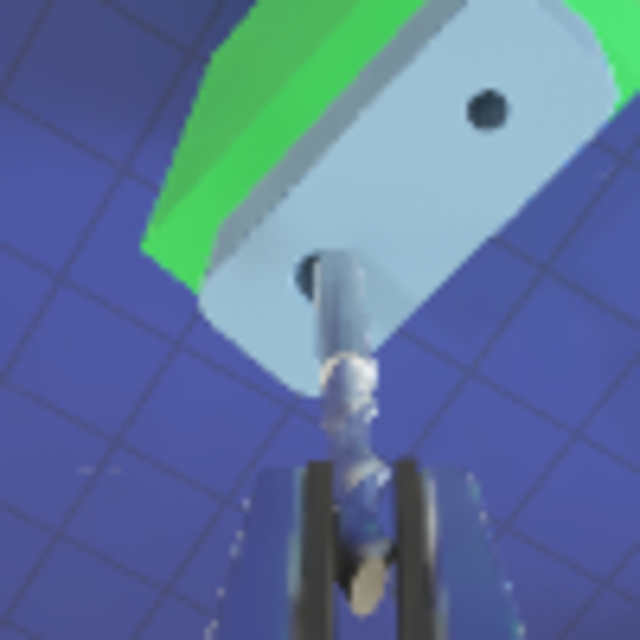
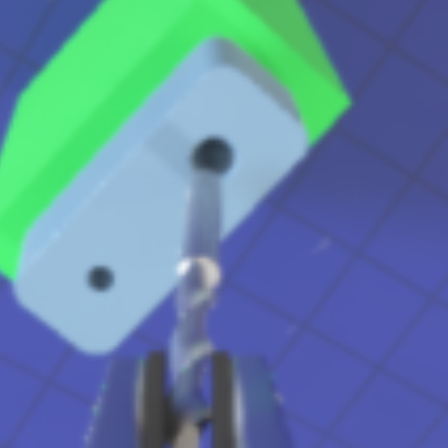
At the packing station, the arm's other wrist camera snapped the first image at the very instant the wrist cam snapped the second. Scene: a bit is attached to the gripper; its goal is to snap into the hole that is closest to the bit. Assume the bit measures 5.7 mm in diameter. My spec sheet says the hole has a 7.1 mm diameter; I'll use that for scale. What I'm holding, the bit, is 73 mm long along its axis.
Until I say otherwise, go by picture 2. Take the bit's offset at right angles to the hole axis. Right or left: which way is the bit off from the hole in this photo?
It's off to the left.
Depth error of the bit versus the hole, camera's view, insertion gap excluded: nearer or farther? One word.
farther
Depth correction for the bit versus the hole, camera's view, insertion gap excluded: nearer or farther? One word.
nearer
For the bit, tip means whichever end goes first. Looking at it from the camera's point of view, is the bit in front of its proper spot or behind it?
behind
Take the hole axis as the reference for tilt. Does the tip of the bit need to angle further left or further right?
Further left
